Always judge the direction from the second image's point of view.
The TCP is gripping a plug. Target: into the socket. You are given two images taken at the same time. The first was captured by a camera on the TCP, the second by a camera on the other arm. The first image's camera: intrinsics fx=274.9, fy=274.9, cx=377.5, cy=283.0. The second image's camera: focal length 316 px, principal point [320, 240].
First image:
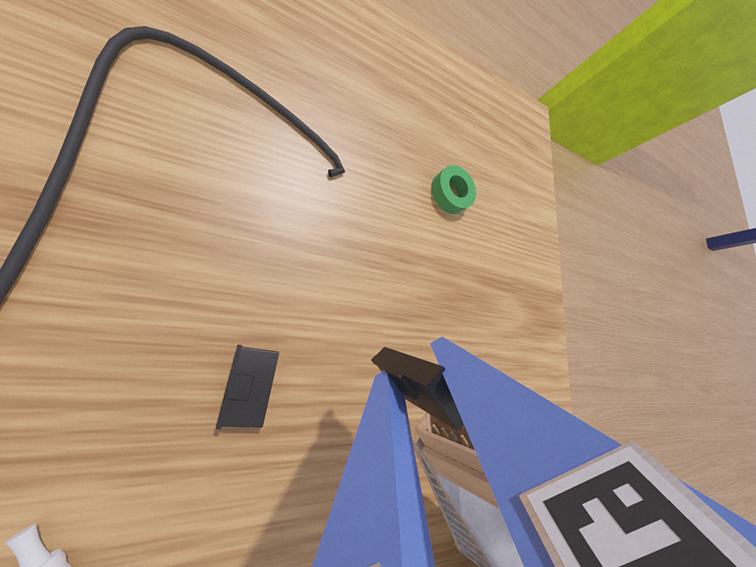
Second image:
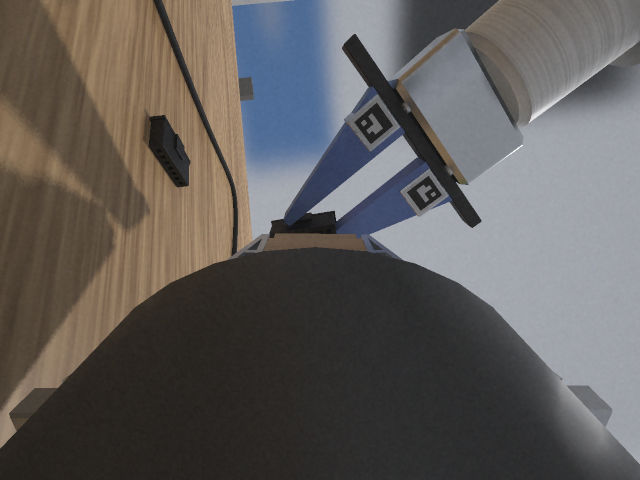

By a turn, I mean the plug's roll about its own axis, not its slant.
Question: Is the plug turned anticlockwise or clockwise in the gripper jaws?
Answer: Clockwise

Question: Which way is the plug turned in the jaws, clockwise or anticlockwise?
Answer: Clockwise
